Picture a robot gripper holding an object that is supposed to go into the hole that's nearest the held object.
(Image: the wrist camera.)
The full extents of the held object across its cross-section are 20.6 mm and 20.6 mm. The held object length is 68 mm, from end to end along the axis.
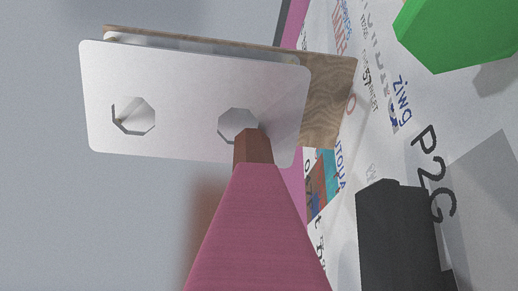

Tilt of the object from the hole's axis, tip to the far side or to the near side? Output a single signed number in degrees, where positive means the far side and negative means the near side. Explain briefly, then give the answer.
Tip at (251, 143)
20 mm back along its center line: (252, 158)
If it were straight, that would be at (253, 160)
The difference has a component of 1.5 px to the near side
At about 1.63 px/mm, that's 1.5 / 1.63 = 0.9 mm
Its back end leans asin(0.9 / 20) = 3° that way, so its tip points to the far side
Answer: 3
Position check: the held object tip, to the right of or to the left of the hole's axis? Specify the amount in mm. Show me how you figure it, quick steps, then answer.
Tip at (251, 143), hole at (237, 127)
Gap along the axis ≈ 2.1 mm
Pushed straight in, it lands at (251, 142)
Its miss has a component of 12.8 px right
Scale that way ≈ 1.69 px/mm
Offset = 12.8 / 1.69 = 7.6 mm
Answer: right, 7.6 mm
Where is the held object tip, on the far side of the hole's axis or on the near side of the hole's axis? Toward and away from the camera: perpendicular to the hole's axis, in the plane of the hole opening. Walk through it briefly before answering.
Tip at (251, 143), hole at (237, 127)
Gap along the axis ≈ 2.1 mm
Pushed straight in, it lands at (251, 142)
Its miss has a component of 16.0 px to the far side
Scale that way ≈ 1.54 px/mm
Offset = 16.0 / 1.54 = 10.4 mm
Answer: far side
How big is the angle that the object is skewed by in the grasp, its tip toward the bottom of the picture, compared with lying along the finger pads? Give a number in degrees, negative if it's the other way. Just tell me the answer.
0
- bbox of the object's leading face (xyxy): [236, 129, 267, 157]
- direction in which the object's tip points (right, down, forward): [-0.05, -0.41, 0.91]
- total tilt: 3 deg
